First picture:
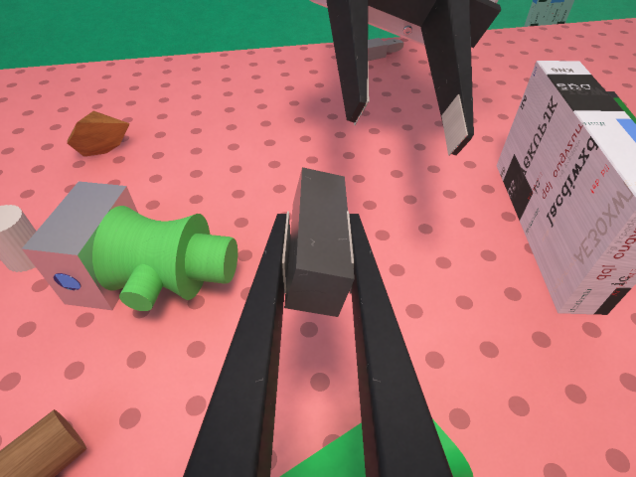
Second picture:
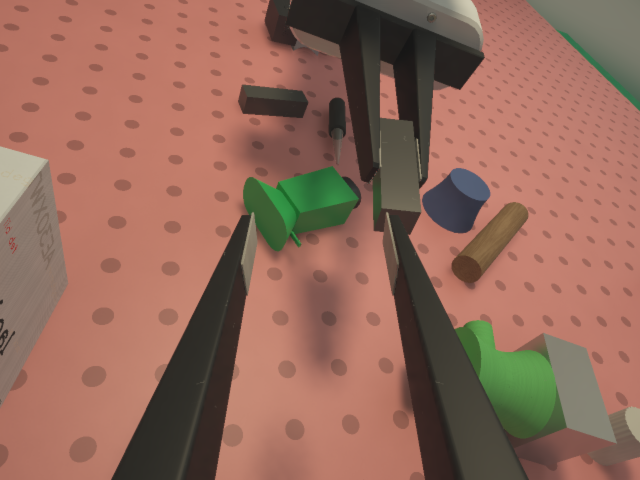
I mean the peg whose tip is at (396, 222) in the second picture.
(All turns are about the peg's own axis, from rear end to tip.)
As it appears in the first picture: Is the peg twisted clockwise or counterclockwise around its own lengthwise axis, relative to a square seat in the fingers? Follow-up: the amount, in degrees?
14° clockwise
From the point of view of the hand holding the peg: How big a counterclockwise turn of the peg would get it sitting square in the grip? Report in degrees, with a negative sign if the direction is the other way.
14
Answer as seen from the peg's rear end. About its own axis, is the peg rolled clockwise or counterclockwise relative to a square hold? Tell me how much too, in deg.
14° clockwise
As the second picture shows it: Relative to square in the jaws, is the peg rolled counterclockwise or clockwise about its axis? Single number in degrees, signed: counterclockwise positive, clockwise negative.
14
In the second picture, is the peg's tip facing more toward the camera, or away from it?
Toward
